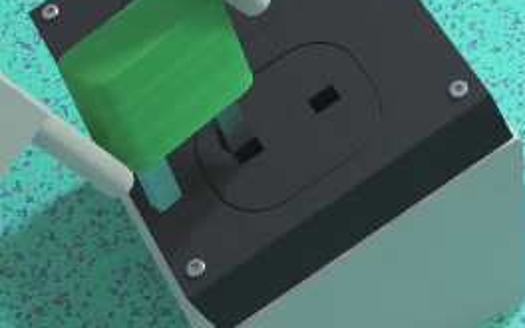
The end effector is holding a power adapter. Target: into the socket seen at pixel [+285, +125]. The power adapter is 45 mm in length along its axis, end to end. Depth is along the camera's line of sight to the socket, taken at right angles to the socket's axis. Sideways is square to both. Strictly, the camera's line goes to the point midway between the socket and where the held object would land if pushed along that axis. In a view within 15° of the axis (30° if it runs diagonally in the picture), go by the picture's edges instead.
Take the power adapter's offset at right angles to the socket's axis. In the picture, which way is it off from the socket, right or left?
left
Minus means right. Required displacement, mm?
-22 mm
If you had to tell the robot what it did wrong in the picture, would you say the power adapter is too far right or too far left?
I'd say it's too far left.
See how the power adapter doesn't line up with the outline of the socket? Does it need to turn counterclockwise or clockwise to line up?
clockwise
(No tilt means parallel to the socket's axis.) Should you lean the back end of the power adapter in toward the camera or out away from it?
toward
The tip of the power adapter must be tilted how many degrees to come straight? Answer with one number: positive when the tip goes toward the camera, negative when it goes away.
-14.9°
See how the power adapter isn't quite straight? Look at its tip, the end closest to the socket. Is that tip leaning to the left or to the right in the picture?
Left
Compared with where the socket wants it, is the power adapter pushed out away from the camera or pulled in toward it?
Pulled in
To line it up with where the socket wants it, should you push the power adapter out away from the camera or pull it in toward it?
Push out
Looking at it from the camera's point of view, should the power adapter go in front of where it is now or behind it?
behind
